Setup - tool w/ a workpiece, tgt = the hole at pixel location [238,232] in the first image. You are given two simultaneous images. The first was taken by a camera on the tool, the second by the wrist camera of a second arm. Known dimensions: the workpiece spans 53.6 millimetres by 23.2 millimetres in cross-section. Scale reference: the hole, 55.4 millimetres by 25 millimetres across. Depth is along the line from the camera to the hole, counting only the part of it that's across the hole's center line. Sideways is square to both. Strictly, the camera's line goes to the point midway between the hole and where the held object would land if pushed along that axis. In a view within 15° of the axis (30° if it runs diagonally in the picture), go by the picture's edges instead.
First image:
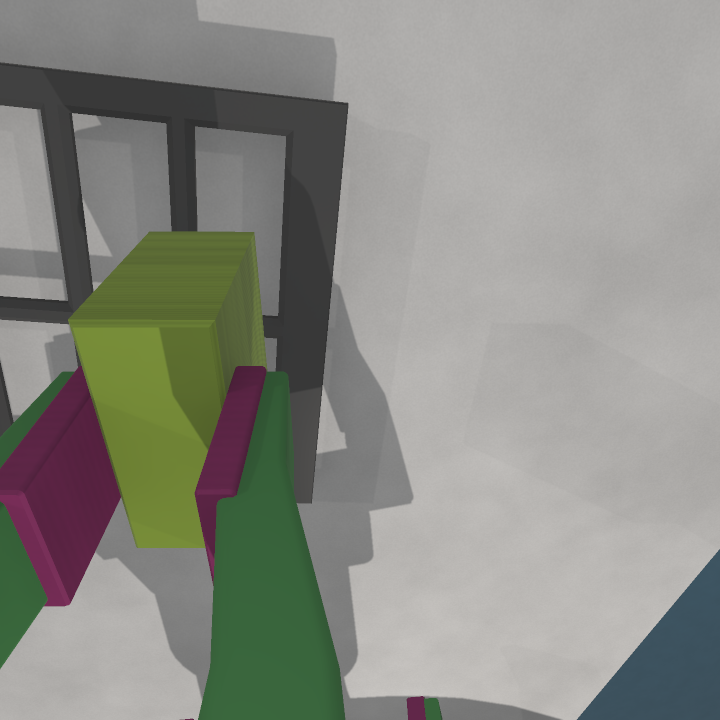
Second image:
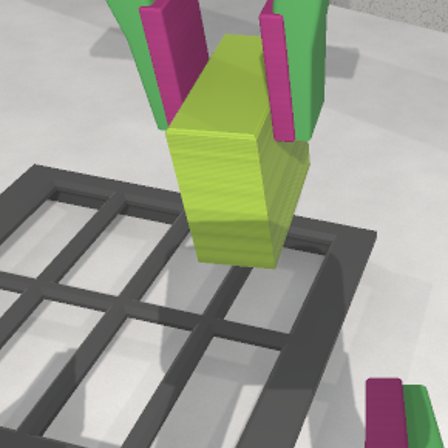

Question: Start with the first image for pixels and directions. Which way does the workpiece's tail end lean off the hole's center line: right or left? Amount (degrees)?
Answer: Left, 2°
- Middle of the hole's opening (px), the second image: (280, 273)
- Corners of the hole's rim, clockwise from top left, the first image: (192, 127), (285, 137), (277, 321), (197, 315)
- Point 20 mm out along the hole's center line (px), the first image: (229, 253)
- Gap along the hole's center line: 37.3 mm

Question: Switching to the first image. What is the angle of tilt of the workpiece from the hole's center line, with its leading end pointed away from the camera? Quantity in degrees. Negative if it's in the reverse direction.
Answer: -4
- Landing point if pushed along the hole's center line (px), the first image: (236, 281)
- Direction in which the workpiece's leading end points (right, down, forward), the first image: [-0.01, -0.53, 0.85]
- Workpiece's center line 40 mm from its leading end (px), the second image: (240, 92)
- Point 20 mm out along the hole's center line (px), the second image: (278, 229)

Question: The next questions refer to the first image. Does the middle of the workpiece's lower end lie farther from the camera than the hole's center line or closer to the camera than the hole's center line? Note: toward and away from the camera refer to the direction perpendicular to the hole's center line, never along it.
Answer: Farther

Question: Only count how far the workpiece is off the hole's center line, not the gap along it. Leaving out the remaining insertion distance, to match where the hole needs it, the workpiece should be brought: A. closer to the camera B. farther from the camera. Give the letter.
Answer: A
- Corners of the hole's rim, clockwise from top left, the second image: (272, 225), (332, 237), (288, 329), (220, 314)
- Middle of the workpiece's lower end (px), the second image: (258, 212)
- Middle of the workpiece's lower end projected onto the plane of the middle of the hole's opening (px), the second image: (265, 299)
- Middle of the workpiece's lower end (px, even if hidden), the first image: (217, 334)

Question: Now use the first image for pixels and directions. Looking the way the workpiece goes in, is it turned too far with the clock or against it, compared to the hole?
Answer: Against it

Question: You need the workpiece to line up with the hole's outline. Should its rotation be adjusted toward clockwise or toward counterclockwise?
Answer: It should be adjusted toward clockwise.
